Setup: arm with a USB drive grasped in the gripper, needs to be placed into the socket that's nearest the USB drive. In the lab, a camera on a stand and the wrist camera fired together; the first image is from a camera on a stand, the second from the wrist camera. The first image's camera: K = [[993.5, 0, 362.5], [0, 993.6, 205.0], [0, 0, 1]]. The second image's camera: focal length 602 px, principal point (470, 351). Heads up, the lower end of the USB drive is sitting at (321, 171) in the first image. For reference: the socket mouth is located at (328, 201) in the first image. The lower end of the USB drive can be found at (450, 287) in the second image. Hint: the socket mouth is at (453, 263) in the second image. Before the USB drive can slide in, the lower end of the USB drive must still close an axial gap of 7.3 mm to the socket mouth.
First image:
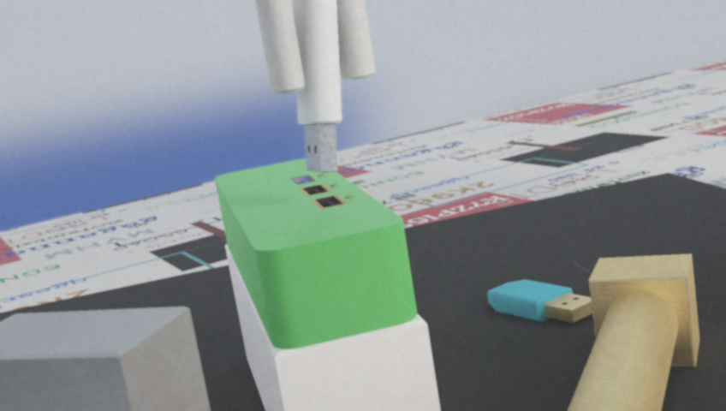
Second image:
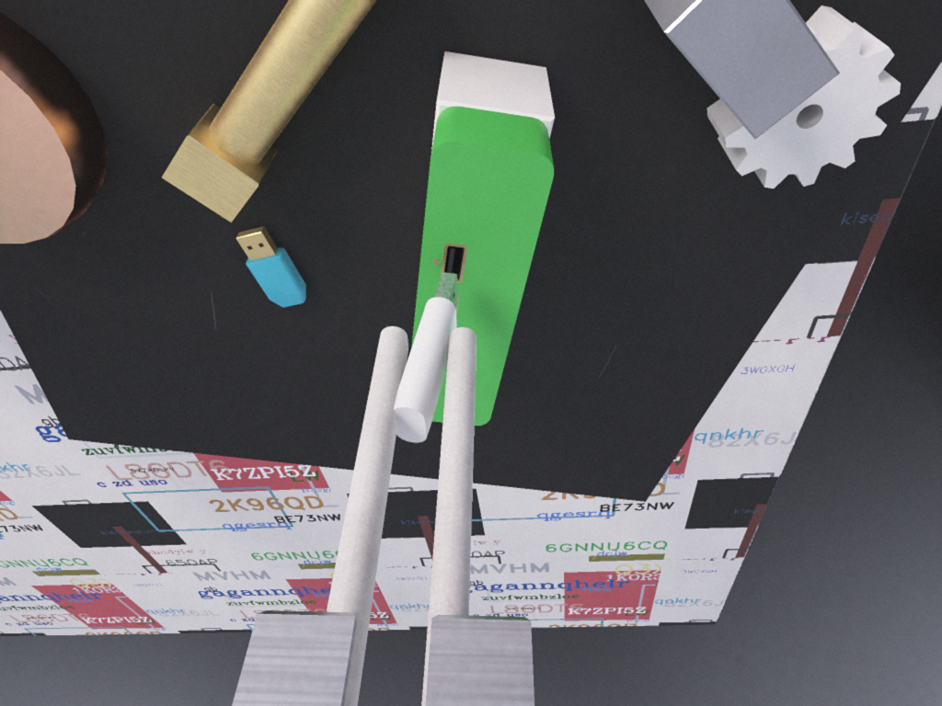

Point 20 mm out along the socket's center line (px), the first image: (315, 123)
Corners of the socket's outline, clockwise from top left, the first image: (314, 199), (333, 195), (343, 203), (323, 208)
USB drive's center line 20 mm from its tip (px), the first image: (318, 91)
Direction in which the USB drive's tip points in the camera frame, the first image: [0.04, 1.00, 0.09]
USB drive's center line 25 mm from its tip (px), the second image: (432, 349)
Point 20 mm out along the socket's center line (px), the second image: (450, 306)
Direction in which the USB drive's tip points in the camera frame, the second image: [0.18, -0.74, 0.65]
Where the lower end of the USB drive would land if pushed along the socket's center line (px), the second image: (451, 272)
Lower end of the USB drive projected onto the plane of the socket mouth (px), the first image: (326, 199)

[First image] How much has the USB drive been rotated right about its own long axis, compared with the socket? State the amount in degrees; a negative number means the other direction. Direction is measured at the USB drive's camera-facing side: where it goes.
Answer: 8

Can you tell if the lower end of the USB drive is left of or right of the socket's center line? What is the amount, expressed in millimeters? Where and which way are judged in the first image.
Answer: Left, 0.4 mm

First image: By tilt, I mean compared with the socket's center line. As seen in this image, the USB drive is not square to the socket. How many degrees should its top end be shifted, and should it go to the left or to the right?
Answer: 7 degrees, to the left

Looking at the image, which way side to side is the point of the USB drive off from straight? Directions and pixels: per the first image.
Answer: Left

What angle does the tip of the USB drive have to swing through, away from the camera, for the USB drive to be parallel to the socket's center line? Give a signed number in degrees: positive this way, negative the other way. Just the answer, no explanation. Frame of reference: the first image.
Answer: 7

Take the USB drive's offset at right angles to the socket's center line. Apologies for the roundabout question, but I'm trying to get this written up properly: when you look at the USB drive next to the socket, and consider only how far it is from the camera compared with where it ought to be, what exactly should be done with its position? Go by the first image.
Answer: Move it closer to the camera

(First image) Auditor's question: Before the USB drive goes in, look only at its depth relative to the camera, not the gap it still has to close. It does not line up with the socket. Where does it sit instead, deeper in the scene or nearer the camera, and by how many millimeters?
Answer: Deeper in the scene, 3.6 mm

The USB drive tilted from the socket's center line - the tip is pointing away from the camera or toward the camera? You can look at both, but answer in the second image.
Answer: Toward

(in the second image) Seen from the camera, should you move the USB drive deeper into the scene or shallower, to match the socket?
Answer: Shallower

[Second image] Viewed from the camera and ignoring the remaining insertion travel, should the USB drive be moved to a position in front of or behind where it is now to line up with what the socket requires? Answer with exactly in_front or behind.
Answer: in_front
